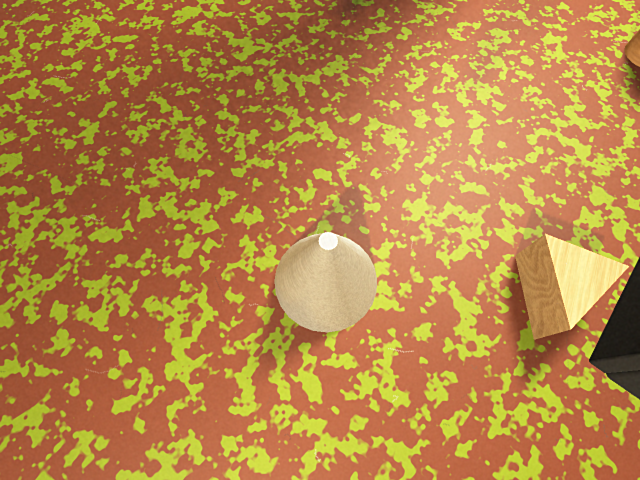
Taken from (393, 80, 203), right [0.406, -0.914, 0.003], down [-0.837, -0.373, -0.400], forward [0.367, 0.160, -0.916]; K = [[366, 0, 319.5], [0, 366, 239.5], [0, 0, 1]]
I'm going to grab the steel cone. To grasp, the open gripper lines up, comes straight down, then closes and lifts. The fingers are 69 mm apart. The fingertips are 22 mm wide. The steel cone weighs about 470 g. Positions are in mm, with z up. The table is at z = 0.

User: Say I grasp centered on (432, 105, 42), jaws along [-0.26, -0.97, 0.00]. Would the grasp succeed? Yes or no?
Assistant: No
